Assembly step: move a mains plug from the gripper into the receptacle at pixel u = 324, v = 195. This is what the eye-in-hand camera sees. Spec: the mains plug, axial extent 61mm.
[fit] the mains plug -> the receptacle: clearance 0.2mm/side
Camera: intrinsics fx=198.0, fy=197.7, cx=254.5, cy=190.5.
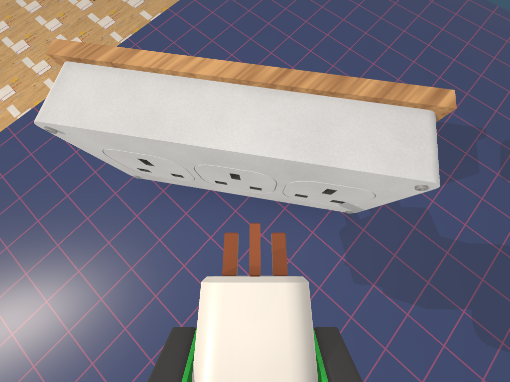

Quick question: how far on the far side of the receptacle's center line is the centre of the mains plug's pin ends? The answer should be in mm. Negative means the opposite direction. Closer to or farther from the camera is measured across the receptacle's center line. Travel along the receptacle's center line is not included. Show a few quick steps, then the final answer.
Tip at [254, 228], receptacle at [324, 195]
Gap along the axis ≈ 26.4 mm
Pushed straight in, it lands at [264, 172]
Its miss has a component of 16.2 px nearer to the camera
Scale that way ≈ 0.6 px/mm
Offset = 16.2 / 0.6 = 27.0 mm
Answer: -27.0
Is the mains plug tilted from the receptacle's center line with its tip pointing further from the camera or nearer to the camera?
further
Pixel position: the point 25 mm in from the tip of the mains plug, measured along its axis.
[254, 294]
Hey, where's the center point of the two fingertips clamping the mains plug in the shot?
[255, 347]
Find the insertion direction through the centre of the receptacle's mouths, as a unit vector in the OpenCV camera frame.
[0.17, -0.95, 0.25]
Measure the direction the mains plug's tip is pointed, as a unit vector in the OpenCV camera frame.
[0.00, -0.92, 0.39]
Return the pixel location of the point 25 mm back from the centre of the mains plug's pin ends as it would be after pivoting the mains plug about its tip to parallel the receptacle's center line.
[244, 291]
